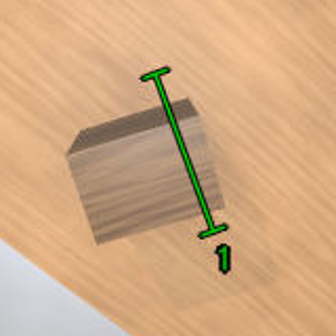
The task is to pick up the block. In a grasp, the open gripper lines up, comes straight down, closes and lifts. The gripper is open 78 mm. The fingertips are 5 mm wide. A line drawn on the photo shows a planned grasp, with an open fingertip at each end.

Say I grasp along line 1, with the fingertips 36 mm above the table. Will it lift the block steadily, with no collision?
Yes.
